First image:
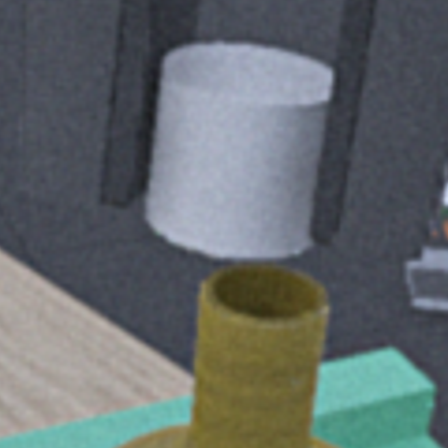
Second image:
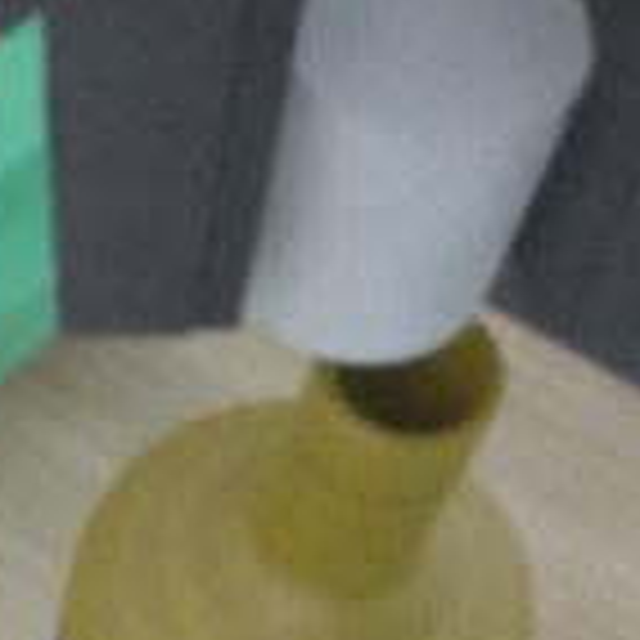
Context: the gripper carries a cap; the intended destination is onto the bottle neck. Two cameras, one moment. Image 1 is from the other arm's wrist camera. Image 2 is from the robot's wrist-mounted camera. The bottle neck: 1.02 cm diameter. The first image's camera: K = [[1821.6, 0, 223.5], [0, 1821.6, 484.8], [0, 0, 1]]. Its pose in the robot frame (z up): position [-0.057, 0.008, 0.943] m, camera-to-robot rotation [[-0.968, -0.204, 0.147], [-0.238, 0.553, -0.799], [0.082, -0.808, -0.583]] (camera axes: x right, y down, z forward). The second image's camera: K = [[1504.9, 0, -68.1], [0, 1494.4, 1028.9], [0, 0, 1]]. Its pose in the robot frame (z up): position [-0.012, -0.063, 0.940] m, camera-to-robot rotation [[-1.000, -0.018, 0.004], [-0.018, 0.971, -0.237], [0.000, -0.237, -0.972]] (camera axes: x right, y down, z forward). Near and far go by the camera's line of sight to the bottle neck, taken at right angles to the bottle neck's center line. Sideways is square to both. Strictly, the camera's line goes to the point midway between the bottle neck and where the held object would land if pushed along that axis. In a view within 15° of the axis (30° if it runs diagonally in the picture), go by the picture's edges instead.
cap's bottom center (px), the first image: x=232, y=224
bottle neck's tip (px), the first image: x=265, y=292
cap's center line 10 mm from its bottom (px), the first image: x=248, y=105
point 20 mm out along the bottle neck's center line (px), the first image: x=291, y=54
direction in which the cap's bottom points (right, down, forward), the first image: [-0.13, 0.85, 0.51]
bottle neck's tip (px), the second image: x=411, y=368
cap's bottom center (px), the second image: x=350, y=259
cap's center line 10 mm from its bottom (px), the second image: x=413, y=79
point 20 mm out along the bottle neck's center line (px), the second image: x=567, y=37
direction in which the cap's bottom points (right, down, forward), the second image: [-0.02, 0.33, 0.94]
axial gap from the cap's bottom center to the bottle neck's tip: 3 mm
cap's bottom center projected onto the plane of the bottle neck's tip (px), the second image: x=333, y=304
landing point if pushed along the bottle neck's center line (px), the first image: x=228, y=260
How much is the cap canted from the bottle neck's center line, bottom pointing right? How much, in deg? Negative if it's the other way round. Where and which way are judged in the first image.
-2.2
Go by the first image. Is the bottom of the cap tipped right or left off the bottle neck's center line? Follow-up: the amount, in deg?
left, 2.2°
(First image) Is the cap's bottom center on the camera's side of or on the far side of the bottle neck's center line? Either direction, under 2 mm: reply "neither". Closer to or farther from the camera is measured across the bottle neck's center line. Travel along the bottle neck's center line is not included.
far side
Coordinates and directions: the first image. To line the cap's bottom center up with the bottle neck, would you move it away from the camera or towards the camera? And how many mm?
towards, 5 mm
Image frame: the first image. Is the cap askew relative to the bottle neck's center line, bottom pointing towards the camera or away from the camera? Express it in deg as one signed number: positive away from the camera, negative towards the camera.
-5.1
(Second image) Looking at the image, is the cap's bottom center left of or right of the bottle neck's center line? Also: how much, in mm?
left, 5 mm
